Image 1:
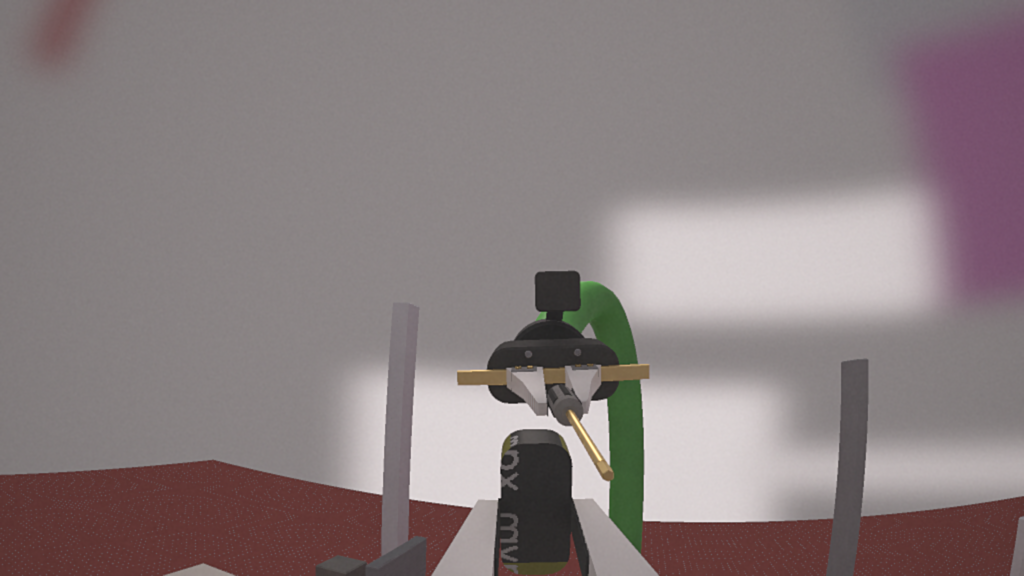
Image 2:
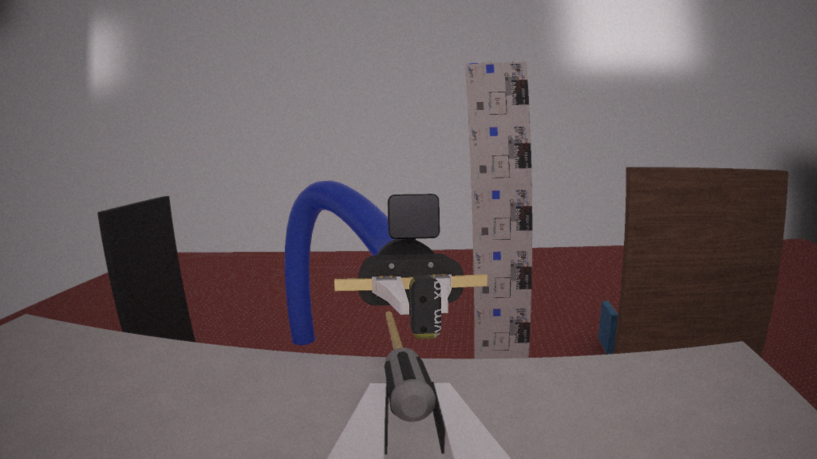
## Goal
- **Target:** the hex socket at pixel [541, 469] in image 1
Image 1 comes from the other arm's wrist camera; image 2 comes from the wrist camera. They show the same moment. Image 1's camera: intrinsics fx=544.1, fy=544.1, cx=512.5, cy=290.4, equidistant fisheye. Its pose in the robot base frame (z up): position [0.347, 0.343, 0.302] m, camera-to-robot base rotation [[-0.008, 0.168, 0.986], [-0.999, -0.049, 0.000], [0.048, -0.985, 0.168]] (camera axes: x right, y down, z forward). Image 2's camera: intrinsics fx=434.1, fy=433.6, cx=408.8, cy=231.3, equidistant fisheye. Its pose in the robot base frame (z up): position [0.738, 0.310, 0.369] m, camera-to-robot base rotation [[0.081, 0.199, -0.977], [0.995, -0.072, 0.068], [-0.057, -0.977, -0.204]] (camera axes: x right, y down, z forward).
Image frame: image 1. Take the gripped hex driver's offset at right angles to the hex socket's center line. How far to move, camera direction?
13 mm toward the camera.

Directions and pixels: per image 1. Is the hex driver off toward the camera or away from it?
away

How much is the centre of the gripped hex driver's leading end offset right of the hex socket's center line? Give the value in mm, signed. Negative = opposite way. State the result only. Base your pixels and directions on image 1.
18

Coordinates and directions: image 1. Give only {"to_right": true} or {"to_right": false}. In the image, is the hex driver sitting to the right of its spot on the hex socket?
{"to_right": true}

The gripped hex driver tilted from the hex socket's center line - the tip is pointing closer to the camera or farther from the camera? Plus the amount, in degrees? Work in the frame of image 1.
farther, 1°

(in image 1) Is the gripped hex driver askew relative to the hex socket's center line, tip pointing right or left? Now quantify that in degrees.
right, 2°

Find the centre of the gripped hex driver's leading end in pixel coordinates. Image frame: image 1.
(608,476)

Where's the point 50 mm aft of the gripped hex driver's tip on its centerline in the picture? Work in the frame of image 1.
(582,433)

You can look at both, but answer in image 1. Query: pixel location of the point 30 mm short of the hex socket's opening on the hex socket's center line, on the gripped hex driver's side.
(536,440)

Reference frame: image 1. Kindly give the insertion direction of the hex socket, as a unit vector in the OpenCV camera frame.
[0.00, 0.00, -1.00]

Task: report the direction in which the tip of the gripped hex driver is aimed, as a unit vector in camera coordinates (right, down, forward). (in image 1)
[0.03, 0.00, -1.00]

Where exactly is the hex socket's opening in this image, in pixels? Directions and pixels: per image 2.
(423,299)

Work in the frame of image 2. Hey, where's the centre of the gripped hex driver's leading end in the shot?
(388,314)

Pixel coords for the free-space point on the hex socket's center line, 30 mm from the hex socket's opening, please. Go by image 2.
(428,309)

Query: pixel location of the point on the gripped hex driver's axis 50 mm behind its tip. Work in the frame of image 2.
(395,337)

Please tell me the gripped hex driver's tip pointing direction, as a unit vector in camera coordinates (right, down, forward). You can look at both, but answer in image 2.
[-0.10, -0.03, 0.99]

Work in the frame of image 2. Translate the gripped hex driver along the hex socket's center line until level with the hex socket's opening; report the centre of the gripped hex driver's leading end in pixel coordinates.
(388,310)

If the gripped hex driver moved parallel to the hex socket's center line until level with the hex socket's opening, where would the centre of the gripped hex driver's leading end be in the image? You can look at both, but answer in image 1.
(614,487)
